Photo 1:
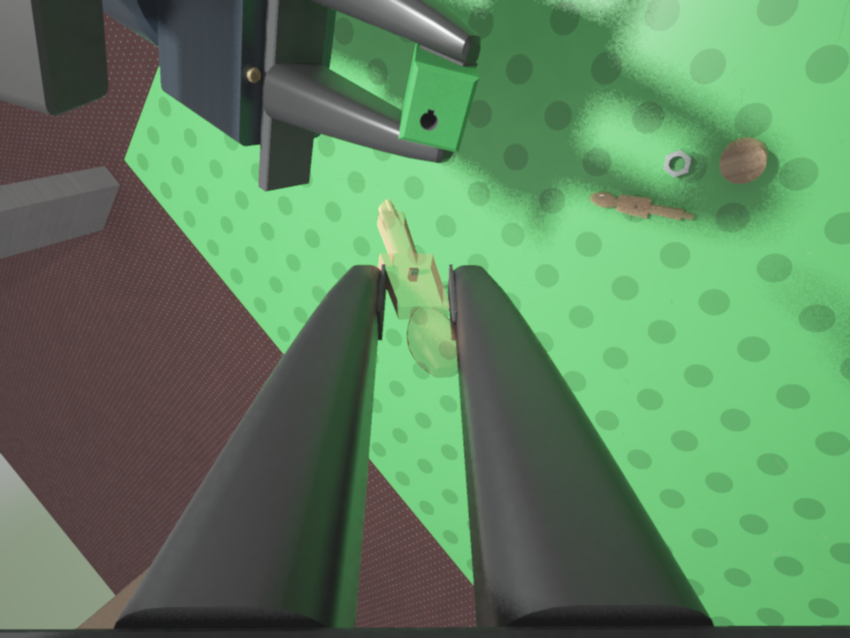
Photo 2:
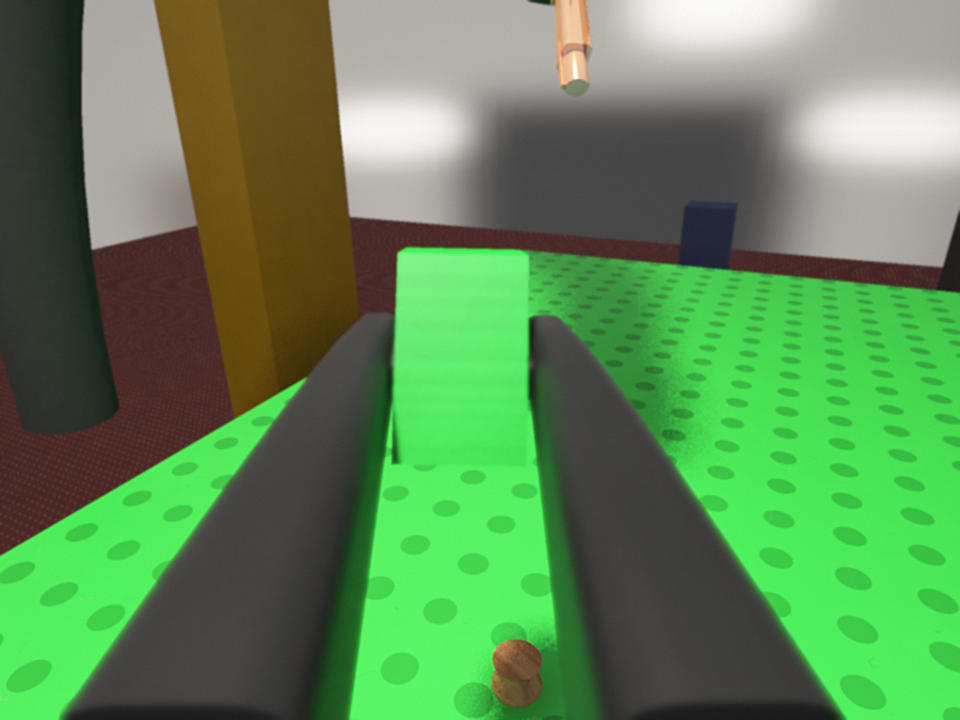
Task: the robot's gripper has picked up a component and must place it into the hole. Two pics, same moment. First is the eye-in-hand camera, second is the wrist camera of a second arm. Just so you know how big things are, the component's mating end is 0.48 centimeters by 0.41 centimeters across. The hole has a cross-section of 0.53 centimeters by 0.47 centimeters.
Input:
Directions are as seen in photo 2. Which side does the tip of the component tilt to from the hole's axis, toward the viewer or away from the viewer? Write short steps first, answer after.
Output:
Tip at [576, 87]
10 mm back along its center line: [572, 41]
If it were straight, that would be at [576, 31]
The difference has a component of 8.4 px away from the viewer
At about 3.75 px/mm, that's 8.4 / 3.75 = 2.2 mm
Its tail end leans asin(2.2 / 10) = 13° that way, so its tip points toward the viewer
=> Toward
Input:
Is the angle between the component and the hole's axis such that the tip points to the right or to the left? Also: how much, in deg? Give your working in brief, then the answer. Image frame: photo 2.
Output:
Tip at [576, 87]
10 mm back along its center line: [572, 41]
If it were straight, that would be at [576, 31]
The difference has a component of 2.5 px to the left
At about 5.95 px/mm, that's 2.5 / 5.95 = 0.4 mm
Its tail end leans asin(0.4 / 10) = 2° that way, so its tip points to the right
=> Right, 2°
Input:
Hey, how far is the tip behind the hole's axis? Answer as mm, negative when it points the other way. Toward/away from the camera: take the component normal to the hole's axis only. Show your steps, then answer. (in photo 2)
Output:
Photo 2: tip at [576, 87], hole at [483, 259]
Photo 1: tip at [386, 208], hole at [428, 121]
Let g be the gap along the axis, d the offset away from photo 2's camera, and s the offset to the right in photo 2
s ≈ 15.4 mm
In photo 2 it looks 28.4 mm out along the axis: 0.96 g - 0.28 d + 0.02 s = 28.4
In photo 1 it looks -10.2 mm across the axis (right is positive): 0.95 d - 0.31 s = -10.2
Solving: g = 27.6 mm, d = -5.7 mm
=> -5.7
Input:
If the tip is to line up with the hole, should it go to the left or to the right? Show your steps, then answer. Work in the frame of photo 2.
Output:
Tip at [576, 87], hole at [483, 259]
Gap along the axis ≈ 27.6 mm
Pushed straight in, it lands at [576, 249]
Its miss has a component of 93.3 px to the right
Scale that way ≈ 6.04 px/mm
Offset = 93.3 / 6.04 = 15.4 mm
=> Left
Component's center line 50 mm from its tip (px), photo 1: [432, 335]
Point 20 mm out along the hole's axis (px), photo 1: [428, 147]
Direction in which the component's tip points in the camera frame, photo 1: [-0.22, -0.61, 0.76]
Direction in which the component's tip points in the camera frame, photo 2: [0.01, 0.94, -0.34]
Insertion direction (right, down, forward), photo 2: [-0.02, 0.99, -0.12]
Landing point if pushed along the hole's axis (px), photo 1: [393, 166]
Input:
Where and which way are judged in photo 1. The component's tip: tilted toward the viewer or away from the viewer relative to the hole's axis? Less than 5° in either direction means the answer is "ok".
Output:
ok
